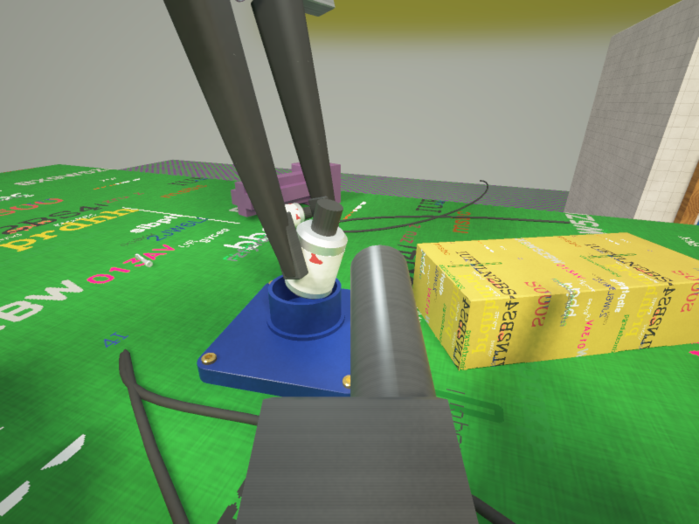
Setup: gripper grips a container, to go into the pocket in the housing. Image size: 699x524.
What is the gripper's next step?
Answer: Tilt the container's tail end 14 degrees left and 9 degrees away from the camera, pivoting on its leading end. Shift the container 0.80 cm away from the camera. Then slide it straight in.
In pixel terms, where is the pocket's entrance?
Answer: (304, 286)
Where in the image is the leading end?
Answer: (308, 286)
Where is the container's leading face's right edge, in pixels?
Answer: (327, 289)
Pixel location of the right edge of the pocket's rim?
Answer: (337, 284)
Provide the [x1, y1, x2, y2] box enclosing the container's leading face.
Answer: [288, 275, 327, 299]
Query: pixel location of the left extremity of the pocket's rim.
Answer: (272, 287)
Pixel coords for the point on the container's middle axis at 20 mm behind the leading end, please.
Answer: (317, 251)
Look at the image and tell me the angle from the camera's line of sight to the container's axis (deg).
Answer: 54 degrees
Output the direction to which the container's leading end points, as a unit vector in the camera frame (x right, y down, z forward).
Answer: [-0.27, 0.82, 0.50]
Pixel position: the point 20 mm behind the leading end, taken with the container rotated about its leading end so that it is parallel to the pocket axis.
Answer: (306, 247)
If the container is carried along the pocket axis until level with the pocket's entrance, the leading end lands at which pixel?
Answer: (308, 293)
